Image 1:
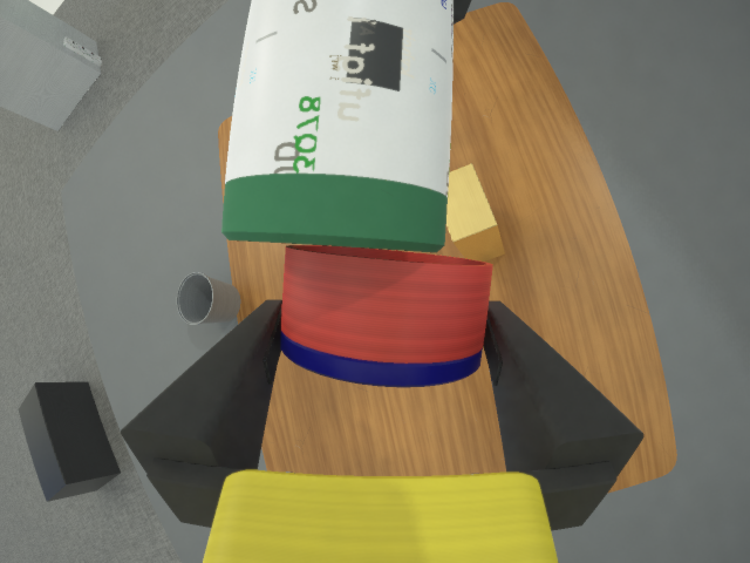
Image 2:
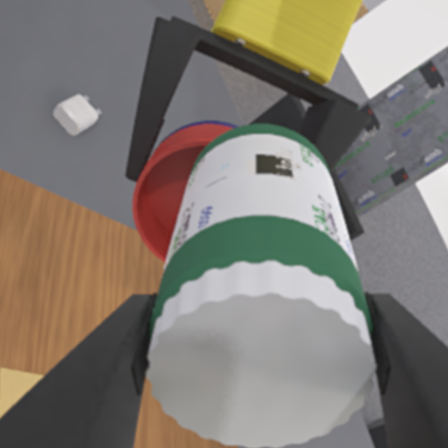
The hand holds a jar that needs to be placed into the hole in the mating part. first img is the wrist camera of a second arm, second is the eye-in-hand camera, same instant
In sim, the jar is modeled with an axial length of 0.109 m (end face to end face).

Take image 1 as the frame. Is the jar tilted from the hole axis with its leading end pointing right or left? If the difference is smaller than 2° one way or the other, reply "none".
none

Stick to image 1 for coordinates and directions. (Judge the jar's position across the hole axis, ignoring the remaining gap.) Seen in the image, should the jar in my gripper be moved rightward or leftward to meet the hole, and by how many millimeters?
Rightward, 17 mm

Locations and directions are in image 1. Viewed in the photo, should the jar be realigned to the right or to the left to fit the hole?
Right

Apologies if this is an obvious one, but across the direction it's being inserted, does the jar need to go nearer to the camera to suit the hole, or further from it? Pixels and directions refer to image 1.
further

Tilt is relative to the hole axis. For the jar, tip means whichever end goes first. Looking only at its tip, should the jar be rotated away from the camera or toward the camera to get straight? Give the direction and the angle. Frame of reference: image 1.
Away from the camera, 2°

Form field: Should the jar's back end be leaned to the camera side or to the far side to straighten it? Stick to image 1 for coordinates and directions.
The back end should be leaned 2° to the camera side.
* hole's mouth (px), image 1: (389, 253)
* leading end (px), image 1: (332, 245)
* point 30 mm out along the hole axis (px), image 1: (397, 161)
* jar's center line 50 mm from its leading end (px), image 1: (346, 73)
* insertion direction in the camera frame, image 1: [-0.08, 0.99, 0.11]
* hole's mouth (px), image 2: (205, 212)
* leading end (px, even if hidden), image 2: (260, 189)
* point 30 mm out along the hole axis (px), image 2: (198, 246)
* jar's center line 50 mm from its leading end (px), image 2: (260, 253)
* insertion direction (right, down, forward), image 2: [0.01, -0.53, 0.85]
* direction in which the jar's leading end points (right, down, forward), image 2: [0.01, -0.57, 0.82]
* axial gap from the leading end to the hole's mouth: 2 mm
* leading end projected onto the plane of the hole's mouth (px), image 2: (260, 187)
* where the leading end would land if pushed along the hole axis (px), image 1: (332, 252)
